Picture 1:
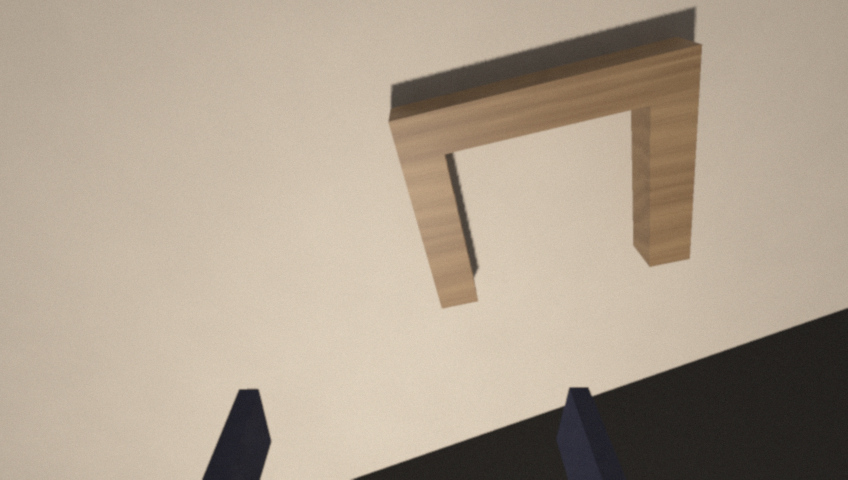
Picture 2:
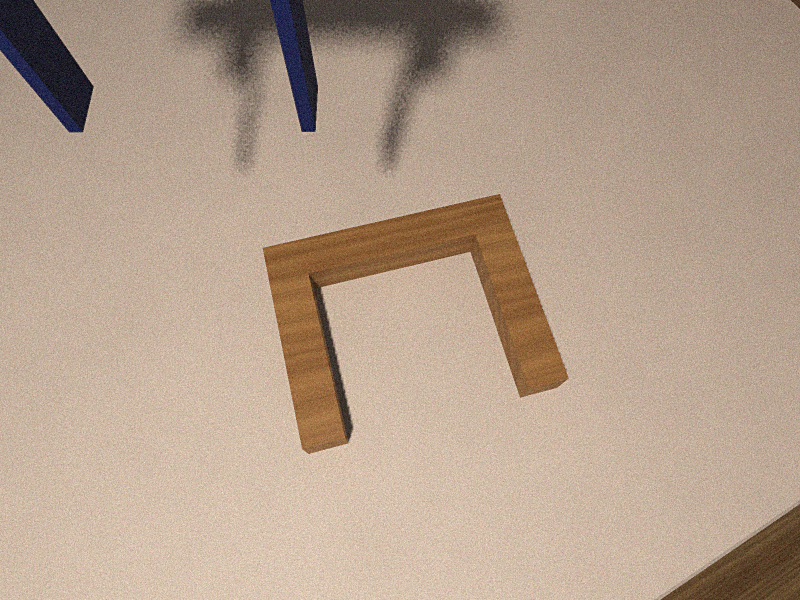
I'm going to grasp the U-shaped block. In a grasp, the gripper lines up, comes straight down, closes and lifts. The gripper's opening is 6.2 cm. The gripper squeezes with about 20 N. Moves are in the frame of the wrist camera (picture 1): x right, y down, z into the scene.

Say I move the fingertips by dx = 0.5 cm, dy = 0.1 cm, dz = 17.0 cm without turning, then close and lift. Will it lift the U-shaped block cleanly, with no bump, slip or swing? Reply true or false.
false

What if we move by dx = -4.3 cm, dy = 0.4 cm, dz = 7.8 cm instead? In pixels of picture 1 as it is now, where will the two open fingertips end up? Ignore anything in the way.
(221, 347) and (387, 347)

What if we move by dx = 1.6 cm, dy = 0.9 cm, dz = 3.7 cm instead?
(363, 396) and (577, 394)

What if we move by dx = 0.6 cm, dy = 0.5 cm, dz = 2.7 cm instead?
(321, 395) and (552, 394)

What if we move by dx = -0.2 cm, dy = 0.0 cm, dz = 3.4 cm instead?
(301, 368) and (520, 367)

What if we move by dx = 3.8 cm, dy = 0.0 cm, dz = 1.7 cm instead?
(443, 388) and (694, 387)
